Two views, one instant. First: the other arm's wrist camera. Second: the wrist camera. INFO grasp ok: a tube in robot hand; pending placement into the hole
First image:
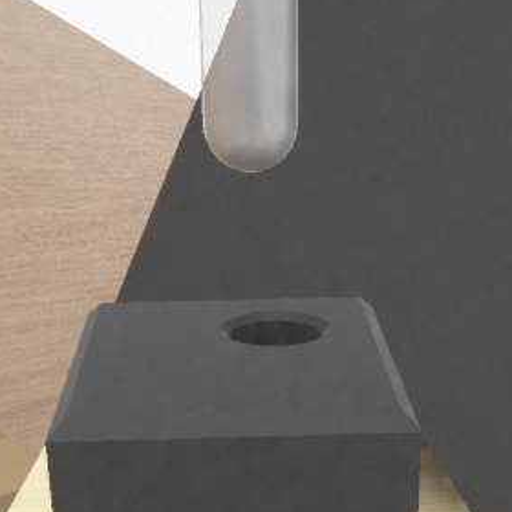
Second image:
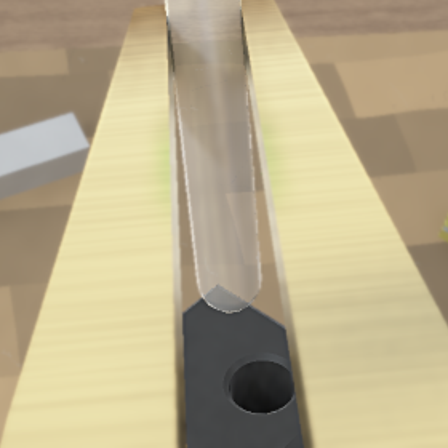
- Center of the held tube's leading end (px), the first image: [251, 170]
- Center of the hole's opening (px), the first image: [275, 327]
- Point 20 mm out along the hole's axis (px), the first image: [272, 128]
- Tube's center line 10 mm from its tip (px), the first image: [249, 60]
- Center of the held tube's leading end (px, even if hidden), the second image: [231, 302]
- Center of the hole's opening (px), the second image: [261, 382]
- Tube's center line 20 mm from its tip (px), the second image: [220, 189]
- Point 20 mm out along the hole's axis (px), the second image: [253, 280]
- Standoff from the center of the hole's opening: 16.5 mm
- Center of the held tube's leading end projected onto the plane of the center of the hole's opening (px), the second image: [239, 385]
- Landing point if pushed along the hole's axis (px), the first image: [254, 336]
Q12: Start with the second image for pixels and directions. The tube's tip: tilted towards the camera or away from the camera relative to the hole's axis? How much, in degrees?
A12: 0°
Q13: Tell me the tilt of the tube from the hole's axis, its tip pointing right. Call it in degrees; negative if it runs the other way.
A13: 0
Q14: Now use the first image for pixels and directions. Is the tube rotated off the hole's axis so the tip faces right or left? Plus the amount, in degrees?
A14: 0°
